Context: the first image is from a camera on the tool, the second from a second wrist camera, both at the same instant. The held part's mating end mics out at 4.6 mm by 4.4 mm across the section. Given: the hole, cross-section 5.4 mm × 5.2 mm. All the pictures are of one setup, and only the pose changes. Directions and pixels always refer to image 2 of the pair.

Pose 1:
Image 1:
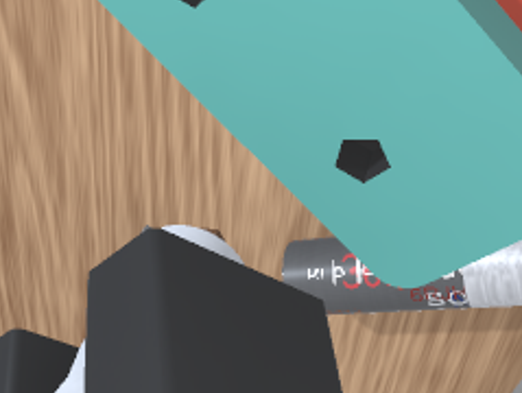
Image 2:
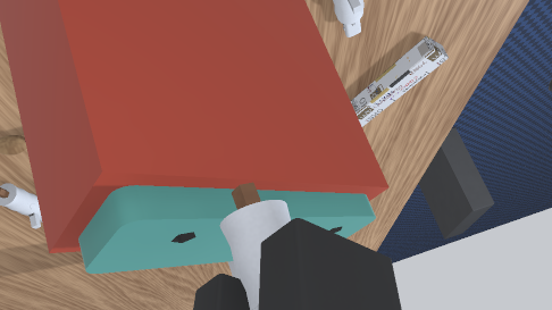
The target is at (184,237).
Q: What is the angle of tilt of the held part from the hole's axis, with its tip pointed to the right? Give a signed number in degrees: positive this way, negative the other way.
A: -1

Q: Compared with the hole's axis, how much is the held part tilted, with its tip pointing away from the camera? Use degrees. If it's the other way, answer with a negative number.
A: -2

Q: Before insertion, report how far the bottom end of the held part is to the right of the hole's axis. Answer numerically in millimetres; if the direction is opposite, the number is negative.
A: 13.9

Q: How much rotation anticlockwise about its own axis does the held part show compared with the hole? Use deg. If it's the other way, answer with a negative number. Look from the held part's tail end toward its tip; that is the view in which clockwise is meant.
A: 1

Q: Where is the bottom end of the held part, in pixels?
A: (243,188)

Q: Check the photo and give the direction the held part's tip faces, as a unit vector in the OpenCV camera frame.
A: [-0.35, -0.91, 0.23]

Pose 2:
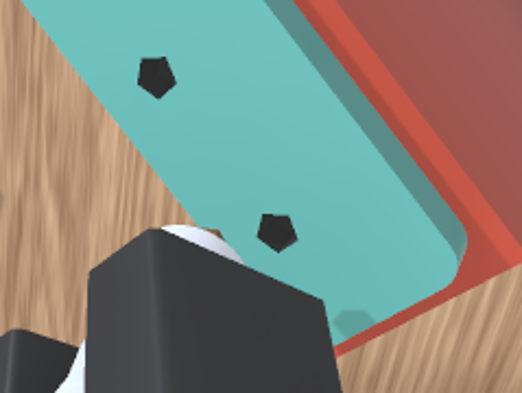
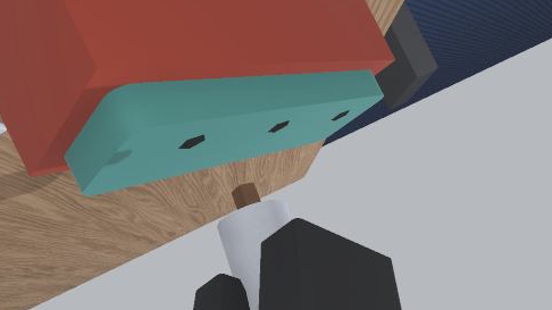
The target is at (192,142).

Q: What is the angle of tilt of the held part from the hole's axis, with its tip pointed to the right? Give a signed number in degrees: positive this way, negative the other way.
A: 6

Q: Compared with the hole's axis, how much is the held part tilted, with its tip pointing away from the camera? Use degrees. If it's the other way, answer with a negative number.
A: 12

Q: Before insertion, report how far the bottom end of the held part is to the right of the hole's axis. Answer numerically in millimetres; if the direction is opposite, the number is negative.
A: 4.5

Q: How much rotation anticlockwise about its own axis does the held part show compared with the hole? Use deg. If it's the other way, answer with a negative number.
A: 0

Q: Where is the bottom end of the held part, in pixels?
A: (243,188)

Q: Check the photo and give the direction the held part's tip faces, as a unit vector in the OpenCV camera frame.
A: [-0.35, -0.91, 0.23]

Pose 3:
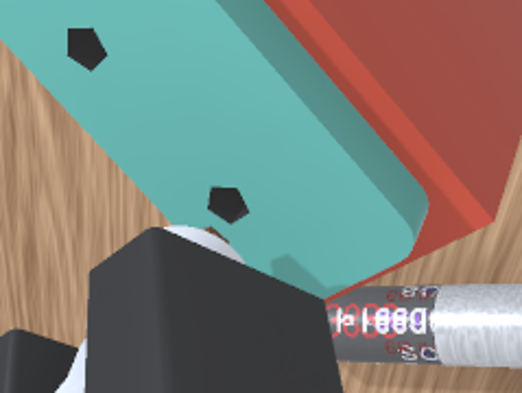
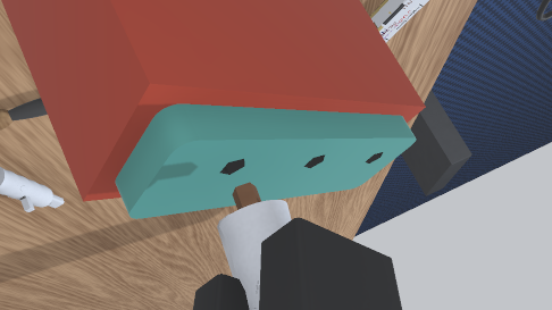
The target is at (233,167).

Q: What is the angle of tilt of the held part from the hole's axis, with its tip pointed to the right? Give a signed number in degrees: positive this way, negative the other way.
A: 5

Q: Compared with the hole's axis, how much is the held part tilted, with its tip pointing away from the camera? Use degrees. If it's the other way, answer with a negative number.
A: 1

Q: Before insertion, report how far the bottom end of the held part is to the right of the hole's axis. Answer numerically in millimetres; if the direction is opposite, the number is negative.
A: -0.1

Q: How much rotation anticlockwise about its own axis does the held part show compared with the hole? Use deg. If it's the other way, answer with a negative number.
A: 22

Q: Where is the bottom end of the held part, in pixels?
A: (243,188)

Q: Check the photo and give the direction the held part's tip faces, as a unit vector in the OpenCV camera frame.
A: [-0.35, -0.91, 0.23]

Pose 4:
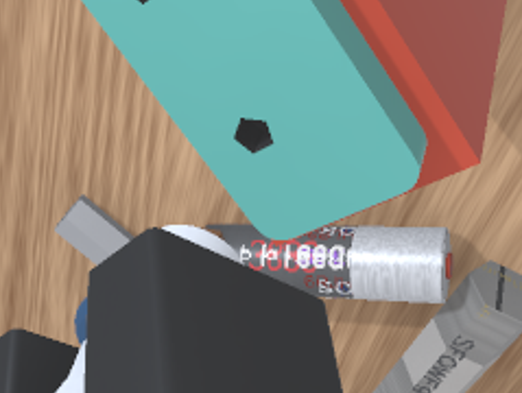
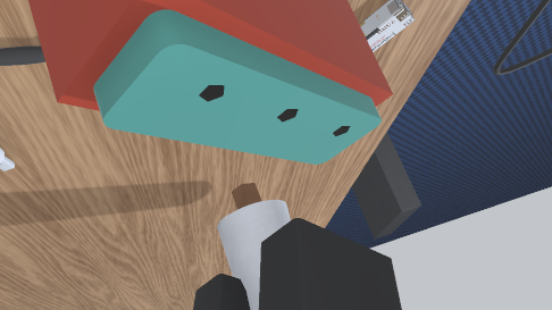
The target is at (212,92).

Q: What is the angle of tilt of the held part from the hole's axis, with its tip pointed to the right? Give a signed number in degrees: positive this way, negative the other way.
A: 0

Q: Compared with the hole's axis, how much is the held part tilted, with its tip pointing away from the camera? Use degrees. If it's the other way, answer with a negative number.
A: 0

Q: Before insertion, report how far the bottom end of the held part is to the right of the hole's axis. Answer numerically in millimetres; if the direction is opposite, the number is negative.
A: -0.9

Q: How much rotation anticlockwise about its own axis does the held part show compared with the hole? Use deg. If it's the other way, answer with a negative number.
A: -1

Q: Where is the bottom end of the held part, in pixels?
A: (243,188)

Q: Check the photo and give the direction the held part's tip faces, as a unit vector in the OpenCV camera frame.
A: [-0.35, -0.91, 0.23]

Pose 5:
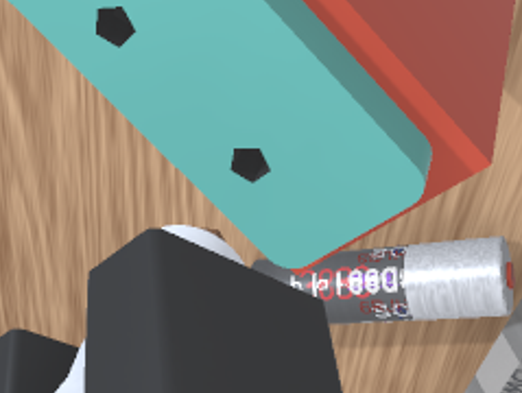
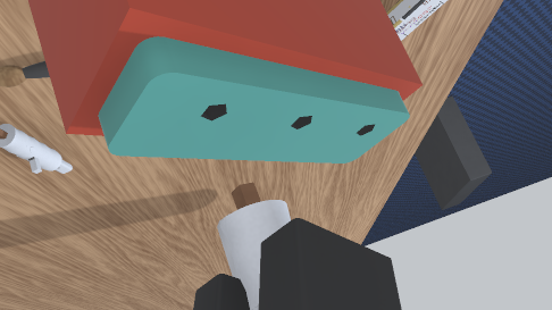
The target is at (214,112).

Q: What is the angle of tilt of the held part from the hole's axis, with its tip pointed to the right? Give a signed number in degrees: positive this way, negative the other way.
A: 0

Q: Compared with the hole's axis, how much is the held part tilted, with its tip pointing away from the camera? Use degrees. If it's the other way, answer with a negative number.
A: 0

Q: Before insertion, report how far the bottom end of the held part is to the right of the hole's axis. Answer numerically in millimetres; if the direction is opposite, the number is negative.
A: 0.0

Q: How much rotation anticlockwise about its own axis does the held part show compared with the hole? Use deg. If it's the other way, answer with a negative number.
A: 0

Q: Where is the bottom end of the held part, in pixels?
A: (243,188)

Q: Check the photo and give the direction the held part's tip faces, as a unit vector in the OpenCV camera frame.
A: [-0.35, -0.91, 0.23]

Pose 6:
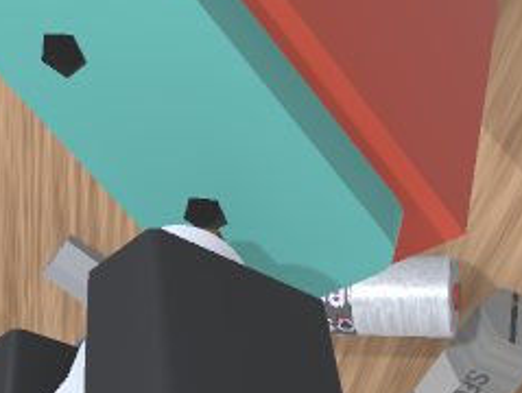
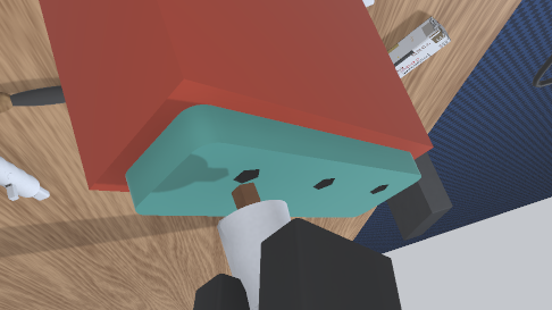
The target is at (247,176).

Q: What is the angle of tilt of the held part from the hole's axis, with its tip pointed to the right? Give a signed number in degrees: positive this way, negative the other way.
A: -1

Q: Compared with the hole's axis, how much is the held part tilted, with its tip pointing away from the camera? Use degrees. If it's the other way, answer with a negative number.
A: -1

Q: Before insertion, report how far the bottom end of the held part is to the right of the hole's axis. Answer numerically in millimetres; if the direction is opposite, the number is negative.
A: -1.4

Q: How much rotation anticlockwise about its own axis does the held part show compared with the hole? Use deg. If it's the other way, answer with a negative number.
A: 6

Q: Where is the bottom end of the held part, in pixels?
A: (243,188)

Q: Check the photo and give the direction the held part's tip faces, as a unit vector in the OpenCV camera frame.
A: [-0.35, -0.91, 0.23]
